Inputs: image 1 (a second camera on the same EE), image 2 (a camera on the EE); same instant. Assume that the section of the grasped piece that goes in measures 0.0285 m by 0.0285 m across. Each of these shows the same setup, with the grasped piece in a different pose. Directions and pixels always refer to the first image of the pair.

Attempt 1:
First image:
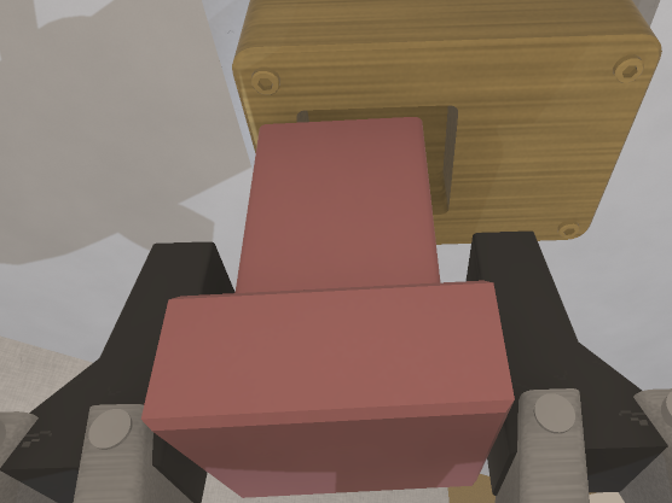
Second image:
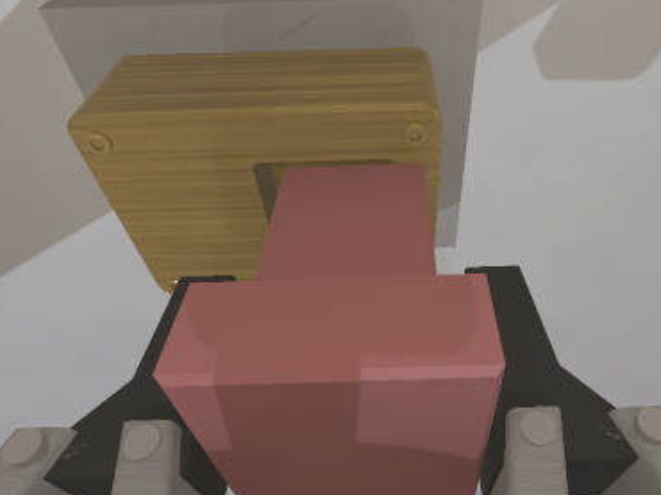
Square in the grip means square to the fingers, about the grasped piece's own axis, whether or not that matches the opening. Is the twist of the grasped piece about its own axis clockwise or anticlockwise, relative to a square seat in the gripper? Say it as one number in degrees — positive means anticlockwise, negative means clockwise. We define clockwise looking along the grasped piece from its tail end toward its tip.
1
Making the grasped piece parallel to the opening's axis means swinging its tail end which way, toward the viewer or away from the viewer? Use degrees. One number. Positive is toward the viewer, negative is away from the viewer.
3
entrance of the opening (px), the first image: (379, 168)
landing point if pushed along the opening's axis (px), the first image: (348, 168)

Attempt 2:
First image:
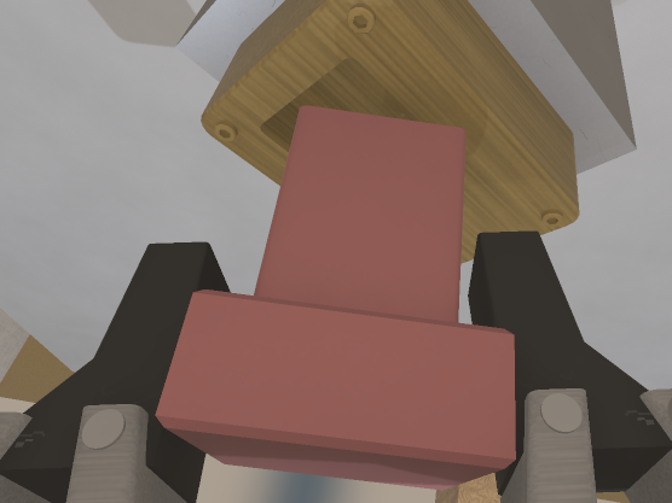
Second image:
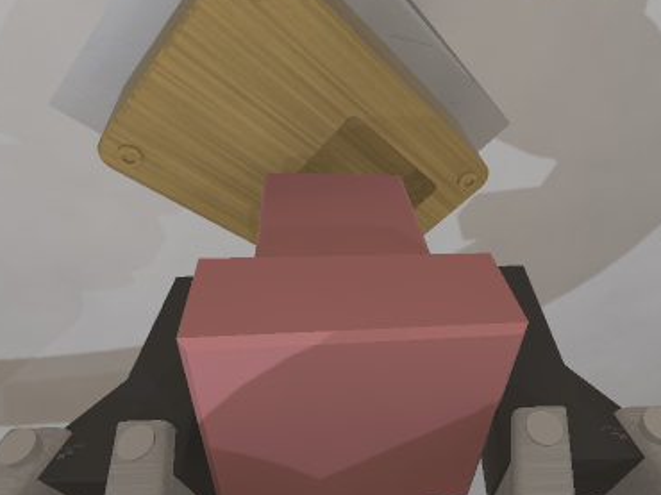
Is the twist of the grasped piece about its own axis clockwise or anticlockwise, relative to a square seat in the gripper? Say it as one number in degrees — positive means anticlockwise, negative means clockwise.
-6
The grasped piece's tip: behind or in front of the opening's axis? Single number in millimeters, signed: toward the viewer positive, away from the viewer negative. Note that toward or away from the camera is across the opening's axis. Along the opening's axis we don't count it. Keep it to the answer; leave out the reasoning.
4.0
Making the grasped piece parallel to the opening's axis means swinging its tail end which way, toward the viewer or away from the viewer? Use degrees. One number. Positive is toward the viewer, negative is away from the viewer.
6
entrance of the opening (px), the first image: (353, 140)
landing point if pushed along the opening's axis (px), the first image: (385, 134)

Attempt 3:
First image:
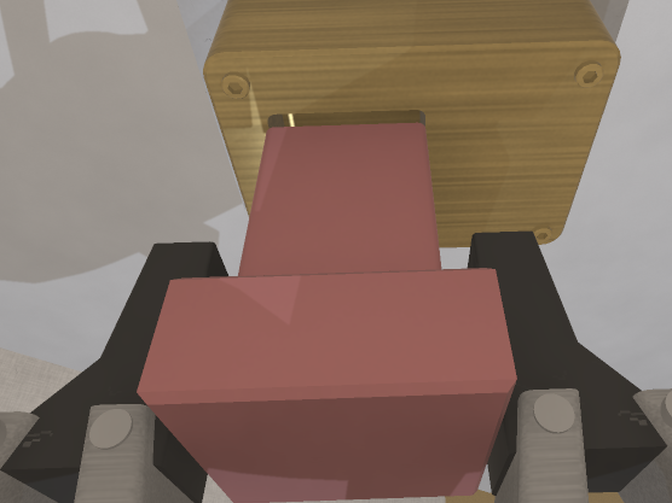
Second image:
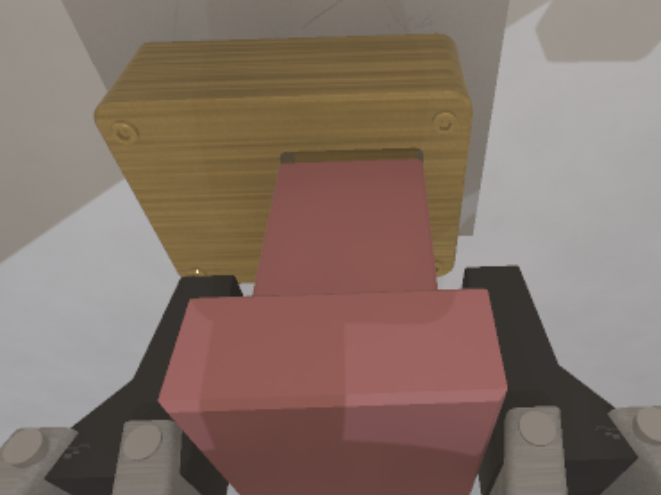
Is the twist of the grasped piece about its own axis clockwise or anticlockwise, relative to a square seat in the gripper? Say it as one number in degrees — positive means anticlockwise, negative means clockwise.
0
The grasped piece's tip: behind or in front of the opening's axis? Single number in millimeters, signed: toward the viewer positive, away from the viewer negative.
0.0
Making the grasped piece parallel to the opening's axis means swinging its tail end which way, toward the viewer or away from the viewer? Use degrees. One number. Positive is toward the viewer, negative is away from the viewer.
0
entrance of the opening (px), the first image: (351, 171)
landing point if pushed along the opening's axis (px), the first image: (351, 171)

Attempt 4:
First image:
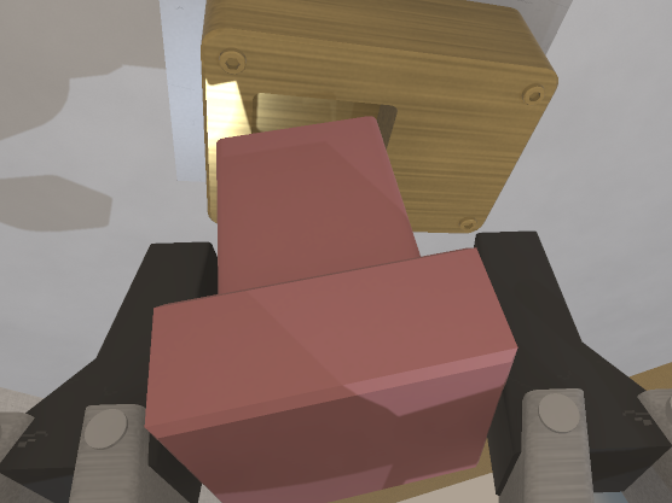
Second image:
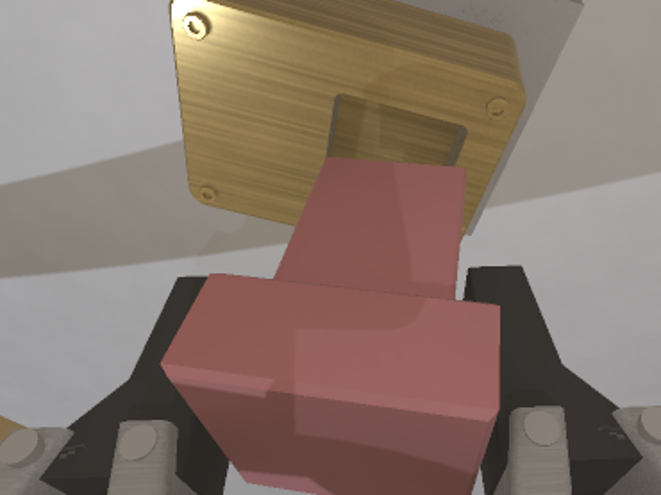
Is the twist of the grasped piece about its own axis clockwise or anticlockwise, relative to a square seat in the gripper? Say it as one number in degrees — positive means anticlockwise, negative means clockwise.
0
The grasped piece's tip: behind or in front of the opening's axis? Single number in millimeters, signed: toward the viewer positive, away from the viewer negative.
3.9
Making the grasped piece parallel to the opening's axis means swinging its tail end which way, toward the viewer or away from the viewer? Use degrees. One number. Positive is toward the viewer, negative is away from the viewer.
-1
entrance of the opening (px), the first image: (319, 154)
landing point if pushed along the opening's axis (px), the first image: (304, 141)

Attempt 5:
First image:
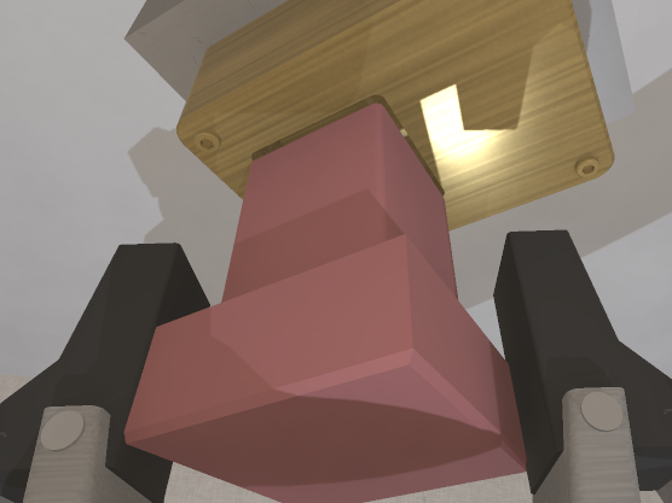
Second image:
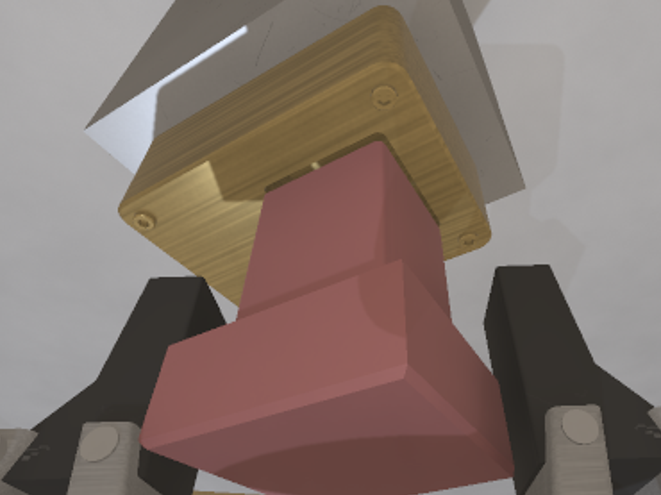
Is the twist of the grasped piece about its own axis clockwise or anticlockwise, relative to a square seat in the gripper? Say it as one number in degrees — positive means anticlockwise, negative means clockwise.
27
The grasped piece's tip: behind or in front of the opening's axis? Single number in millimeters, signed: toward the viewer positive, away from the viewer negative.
0.0
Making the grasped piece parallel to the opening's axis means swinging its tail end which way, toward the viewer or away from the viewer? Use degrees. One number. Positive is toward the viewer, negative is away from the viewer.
0
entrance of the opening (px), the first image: (351, 176)
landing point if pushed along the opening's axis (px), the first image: (351, 176)

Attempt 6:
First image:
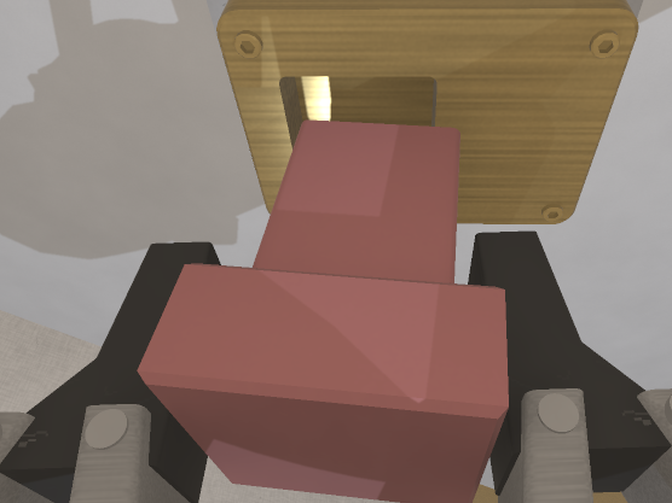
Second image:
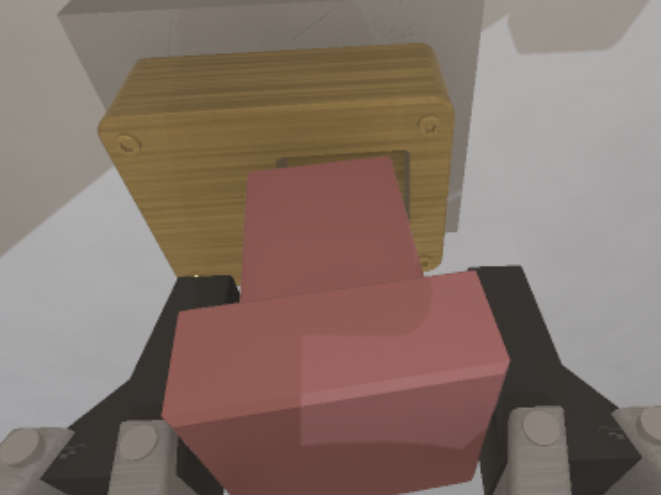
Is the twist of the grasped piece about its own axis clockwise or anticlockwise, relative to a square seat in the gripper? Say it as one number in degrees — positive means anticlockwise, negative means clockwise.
0
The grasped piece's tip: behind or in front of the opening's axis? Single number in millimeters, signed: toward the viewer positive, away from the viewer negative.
-3.4
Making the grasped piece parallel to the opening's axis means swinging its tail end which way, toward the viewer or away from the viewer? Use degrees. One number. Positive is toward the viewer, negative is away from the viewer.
1
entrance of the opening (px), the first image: (361, 139)
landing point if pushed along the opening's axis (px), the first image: (383, 154)
